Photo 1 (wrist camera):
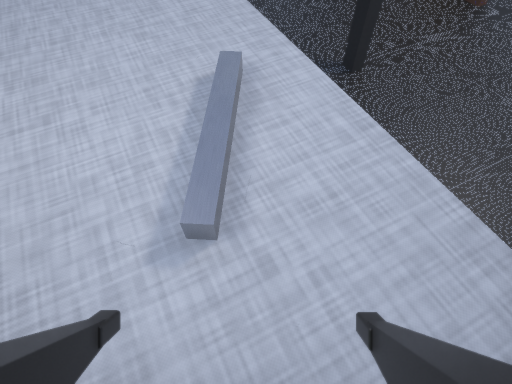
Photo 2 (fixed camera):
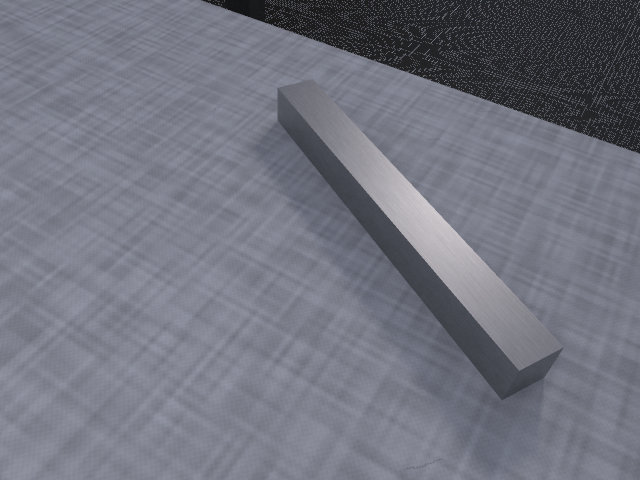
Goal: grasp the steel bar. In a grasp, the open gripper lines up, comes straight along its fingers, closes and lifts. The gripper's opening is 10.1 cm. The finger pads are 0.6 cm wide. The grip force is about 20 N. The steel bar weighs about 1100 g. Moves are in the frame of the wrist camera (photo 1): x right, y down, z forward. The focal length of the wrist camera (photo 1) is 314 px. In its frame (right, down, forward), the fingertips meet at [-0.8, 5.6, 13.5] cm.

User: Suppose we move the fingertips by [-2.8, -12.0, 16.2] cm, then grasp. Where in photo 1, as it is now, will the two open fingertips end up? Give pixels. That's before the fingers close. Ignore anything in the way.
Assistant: [164, 124] and [271, 124]

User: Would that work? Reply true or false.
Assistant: true

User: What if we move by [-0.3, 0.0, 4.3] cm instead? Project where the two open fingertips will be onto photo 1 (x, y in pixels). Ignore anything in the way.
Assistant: [147, 289] and [325, 290]

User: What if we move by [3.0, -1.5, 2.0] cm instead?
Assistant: [199, 274] and [404, 275]

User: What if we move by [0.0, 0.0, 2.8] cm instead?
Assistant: [144, 298] and [338, 299]

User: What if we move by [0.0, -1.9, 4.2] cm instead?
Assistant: [152, 256] and [331, 257]
